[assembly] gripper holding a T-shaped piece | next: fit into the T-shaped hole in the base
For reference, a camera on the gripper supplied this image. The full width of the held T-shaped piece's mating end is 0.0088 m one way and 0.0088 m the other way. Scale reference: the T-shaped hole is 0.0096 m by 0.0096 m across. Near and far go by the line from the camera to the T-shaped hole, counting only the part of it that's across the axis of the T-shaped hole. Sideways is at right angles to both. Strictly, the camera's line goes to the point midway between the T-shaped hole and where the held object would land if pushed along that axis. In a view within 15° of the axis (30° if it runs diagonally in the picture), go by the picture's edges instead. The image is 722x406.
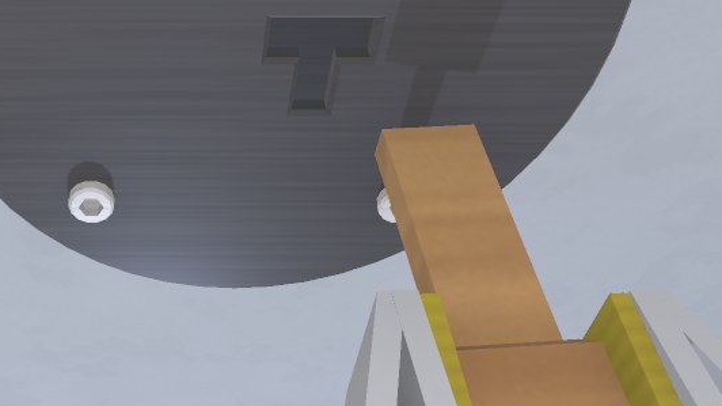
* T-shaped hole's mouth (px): (317, 68)
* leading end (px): (415, 161)
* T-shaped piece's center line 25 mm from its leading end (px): (491, 377)
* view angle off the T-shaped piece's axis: 48°
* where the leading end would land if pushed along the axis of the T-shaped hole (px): (409, 140)
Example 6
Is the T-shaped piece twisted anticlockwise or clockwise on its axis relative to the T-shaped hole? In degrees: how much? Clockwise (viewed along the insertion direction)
0°
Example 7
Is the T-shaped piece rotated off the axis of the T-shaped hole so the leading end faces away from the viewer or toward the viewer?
toward
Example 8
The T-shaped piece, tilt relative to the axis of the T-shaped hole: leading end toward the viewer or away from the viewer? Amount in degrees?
toward, 7°
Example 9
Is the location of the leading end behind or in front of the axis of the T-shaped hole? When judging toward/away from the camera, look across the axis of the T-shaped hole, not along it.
behind
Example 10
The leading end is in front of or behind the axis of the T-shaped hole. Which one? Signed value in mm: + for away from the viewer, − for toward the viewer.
12
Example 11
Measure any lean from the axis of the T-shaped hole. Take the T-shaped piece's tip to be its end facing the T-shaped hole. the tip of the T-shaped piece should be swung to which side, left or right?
right
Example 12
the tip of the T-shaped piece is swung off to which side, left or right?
left
